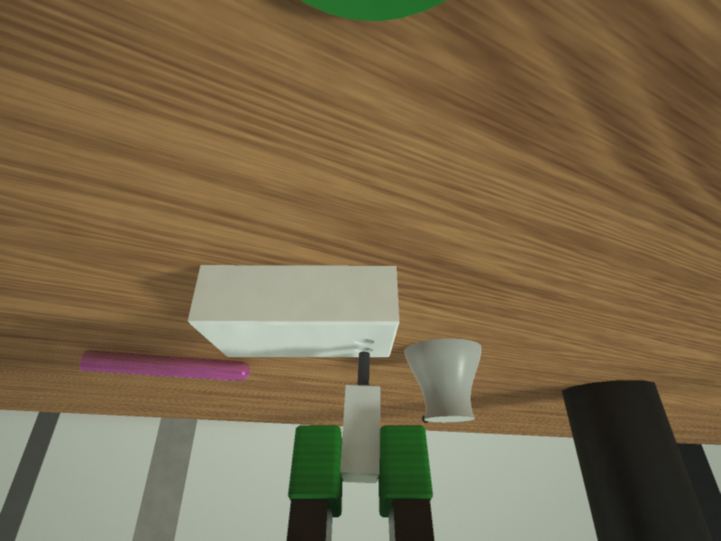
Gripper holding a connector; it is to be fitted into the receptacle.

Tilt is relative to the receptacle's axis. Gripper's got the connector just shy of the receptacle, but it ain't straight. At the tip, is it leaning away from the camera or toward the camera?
Away

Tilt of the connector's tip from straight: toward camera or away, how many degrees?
Away, 6.9°

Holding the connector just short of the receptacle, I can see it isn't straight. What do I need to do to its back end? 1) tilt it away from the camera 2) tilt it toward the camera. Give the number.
1

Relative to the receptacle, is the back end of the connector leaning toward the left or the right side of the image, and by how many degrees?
Toward the left side, 2.4 degrees

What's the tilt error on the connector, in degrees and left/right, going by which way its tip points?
2.4° right

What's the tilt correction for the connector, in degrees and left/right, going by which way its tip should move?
2.4° left

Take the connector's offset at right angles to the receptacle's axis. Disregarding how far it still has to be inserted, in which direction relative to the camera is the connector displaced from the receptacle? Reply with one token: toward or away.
away

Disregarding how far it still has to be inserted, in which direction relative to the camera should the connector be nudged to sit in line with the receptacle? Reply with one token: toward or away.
toward

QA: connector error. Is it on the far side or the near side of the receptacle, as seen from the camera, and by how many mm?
Far side, 3 mm
